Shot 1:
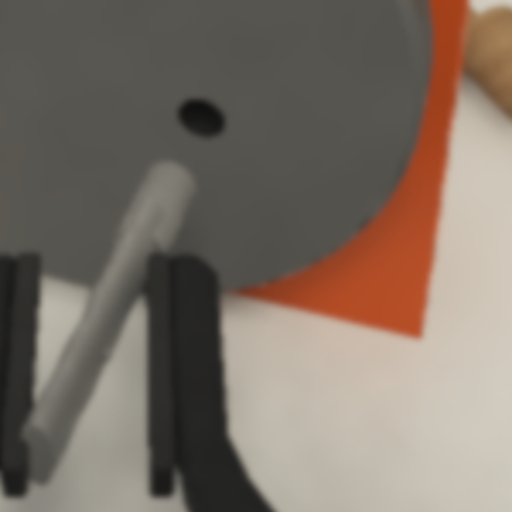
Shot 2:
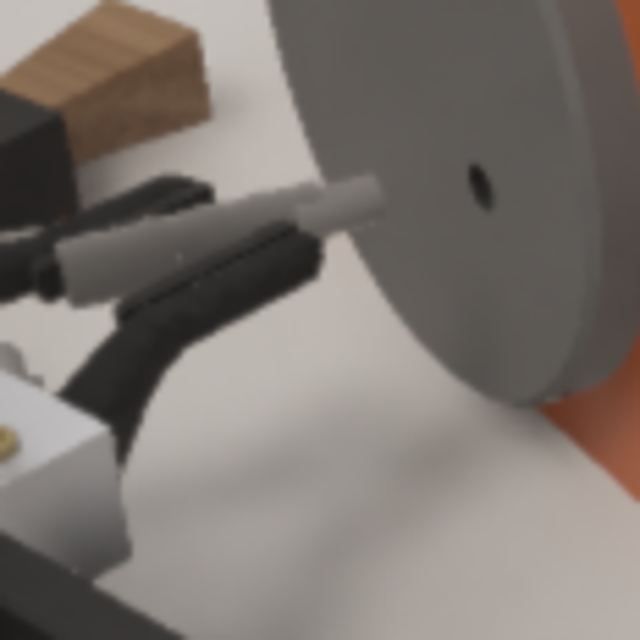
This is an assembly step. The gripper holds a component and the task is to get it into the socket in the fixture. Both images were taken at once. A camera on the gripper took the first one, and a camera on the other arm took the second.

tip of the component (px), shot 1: (172, 180)
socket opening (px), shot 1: (201, 118)
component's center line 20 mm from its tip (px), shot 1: (92, 343)
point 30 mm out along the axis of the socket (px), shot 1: (114, 354)
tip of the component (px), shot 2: (377, 198)
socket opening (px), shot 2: (481, 187)
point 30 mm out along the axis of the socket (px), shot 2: (205, 272)
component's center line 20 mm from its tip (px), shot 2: (181, 247)
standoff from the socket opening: 11 mm
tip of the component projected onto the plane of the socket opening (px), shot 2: (479, 167)
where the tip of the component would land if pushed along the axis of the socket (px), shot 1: (202, 101)

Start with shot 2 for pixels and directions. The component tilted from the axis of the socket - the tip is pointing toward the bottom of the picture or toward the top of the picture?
down

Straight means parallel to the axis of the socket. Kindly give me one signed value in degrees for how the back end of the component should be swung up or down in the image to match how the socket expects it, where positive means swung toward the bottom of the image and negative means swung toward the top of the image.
+3°

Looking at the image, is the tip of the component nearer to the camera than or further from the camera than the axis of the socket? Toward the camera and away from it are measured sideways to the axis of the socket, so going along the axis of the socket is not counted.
nearer

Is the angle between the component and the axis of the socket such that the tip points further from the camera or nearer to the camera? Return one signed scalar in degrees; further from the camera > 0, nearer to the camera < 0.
-4

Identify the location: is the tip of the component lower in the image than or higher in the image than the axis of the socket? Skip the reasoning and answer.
higher
